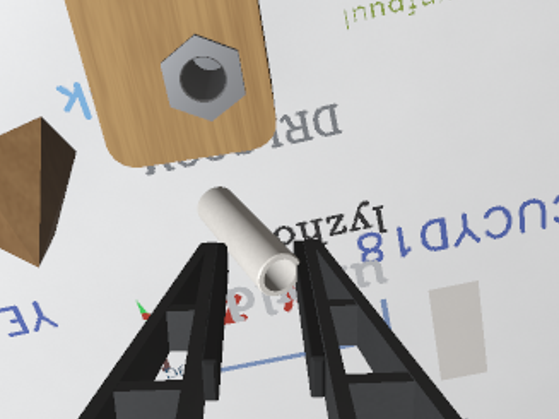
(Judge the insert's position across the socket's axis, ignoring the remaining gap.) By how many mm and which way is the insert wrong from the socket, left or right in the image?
7.1 mm right
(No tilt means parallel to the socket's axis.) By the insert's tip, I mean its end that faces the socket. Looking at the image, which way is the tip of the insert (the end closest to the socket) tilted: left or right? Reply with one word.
left
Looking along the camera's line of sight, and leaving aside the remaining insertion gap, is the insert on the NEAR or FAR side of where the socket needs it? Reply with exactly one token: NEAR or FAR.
FAR
